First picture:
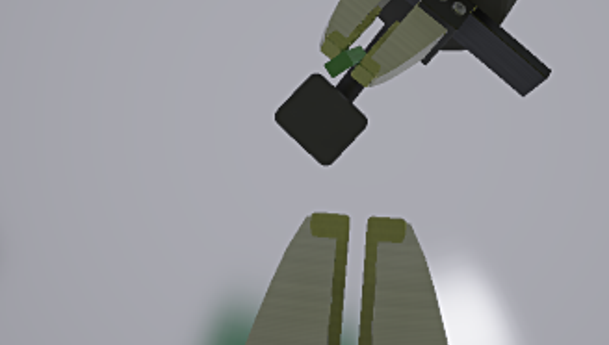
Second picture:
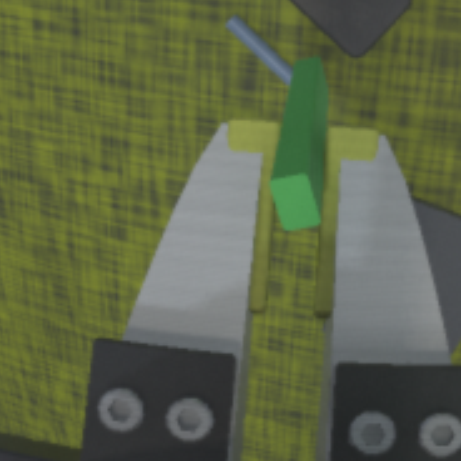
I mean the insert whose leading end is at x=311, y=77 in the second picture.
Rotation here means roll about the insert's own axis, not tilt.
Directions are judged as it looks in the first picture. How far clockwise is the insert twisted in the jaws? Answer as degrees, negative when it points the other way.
18.2
